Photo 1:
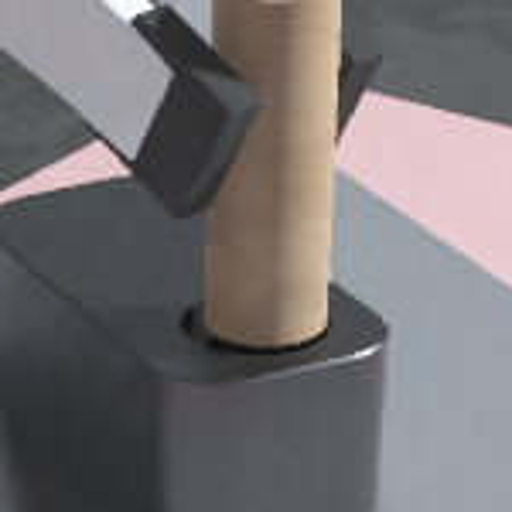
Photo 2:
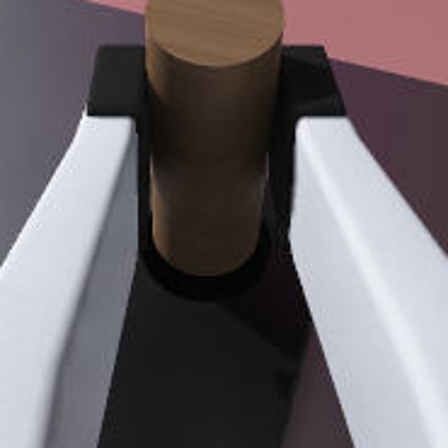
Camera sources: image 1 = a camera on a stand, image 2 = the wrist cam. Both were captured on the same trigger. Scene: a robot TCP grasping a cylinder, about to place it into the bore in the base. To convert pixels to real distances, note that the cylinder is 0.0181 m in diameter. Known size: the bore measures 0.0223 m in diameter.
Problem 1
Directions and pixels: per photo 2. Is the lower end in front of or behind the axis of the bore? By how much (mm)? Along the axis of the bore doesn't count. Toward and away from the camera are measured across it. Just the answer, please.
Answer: Behind, 2.0 mm

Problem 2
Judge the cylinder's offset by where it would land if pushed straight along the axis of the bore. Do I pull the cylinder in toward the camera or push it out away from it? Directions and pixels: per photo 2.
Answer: Pull it in toward the camera, 2.0 mm.
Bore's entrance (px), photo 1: x=254, y=323
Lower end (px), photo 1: x=264, y=320
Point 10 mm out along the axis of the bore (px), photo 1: x=257, y=261
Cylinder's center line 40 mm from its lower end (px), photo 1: x=274, y=65
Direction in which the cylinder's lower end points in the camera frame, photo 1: [0.06, 0.84, 0.54]
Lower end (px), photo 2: x=205, y=229
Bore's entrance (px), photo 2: x=205, y=243
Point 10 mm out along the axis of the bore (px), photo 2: x=206, y=211
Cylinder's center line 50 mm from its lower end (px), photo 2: x=214, y=28
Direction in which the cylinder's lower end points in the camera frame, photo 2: [0.00, 0.60, 0.80]
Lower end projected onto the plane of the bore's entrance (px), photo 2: x=205, y=233
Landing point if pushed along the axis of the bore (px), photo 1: x=264, y=327

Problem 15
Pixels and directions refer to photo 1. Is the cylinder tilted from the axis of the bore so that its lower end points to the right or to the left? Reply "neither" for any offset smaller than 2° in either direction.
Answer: neither
